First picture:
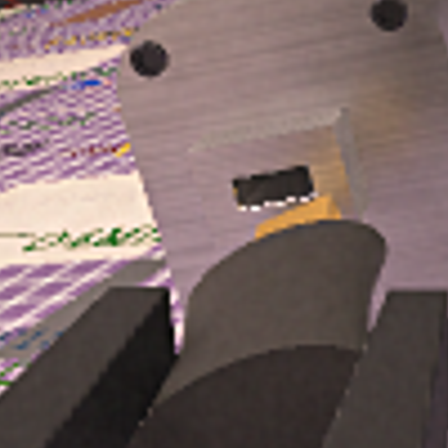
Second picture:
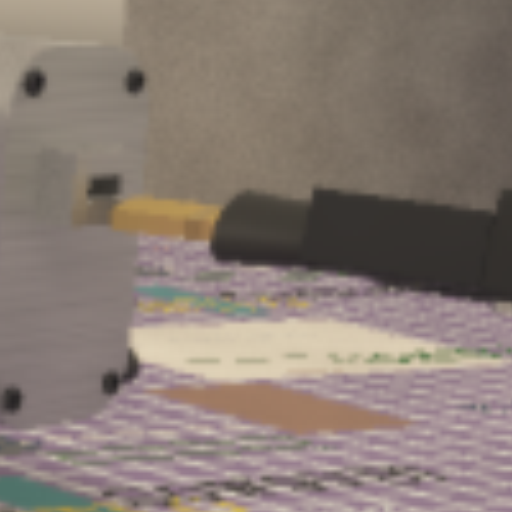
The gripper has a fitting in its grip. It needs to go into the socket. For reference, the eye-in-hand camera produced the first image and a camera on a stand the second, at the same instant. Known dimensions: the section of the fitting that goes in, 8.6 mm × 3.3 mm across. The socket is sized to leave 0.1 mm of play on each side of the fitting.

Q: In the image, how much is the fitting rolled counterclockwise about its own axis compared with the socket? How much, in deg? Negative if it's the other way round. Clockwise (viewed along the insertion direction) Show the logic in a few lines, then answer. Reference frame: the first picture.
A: Across its leading end, its midline runs from [267, 235] to [334, 206]
Matched to the socket, that would run from [265, 229] to [337, 212]
So it's rolled about 11° counterclockwise
Answer: 11
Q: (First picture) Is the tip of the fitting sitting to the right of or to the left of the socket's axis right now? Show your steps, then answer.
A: Leading end at [301, 220], socket at [273, 187]
Gap along the axis ≈ 1.9 mm
Pushed straight in, it lands at [305, 215]
Its miss has a component of 29.8 px right
Scale that way ≈ 8.84 px/mm
Offset = 29.8 / 8.84 = 3.4 mm
Answer: right
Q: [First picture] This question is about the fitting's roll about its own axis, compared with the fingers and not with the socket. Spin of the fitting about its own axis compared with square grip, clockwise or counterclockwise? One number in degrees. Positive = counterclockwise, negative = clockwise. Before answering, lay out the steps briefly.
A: Across its leading end, its midline runs from [267, 235] to [334, 206]
Square in the fingers, that would run from [263, 222] to [338, 219]
So it's rolled about 22° counterclockwise
Answer: 22
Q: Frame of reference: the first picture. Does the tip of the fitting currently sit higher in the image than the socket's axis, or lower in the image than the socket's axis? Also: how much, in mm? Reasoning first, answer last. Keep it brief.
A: Leading end at [301, 220], socket at [273, 187]
Gap along the axis ≈ 1.9 mm
Pushed straight in, it lands at [305, 215]
Its miss has a component of 27.1 px toward the bottom of the picture
Scale that way ≈ 8.43 px/mm
Offset = 27.1 / 8.43 = 3.2 mm
Answer: 3.2 mm lower
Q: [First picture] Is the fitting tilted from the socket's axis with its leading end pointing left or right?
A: left
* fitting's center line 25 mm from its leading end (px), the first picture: [281, 302]
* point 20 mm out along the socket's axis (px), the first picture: [221, 252]
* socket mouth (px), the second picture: [104, 187]
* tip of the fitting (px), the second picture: [122, 212]
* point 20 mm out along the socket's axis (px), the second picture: [213, 202]
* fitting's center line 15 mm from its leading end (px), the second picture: [210, 223]
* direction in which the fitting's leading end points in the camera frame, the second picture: [-0.90, -0.15, 0.40]
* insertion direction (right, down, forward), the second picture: [-0.82, -0.17, 0.55]
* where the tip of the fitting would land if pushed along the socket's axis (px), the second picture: [112, 211]
